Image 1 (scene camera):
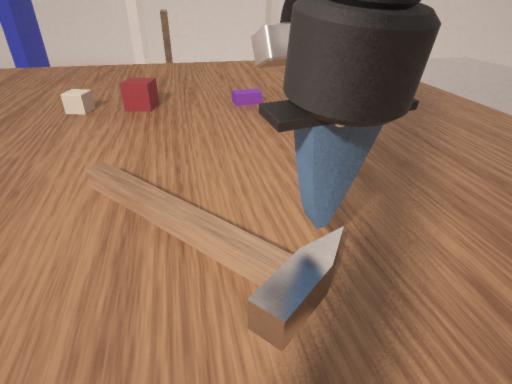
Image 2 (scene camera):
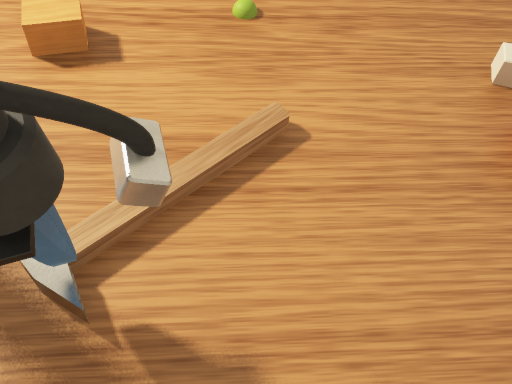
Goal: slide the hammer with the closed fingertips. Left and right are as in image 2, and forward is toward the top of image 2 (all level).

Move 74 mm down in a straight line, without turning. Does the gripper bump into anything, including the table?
Yes.
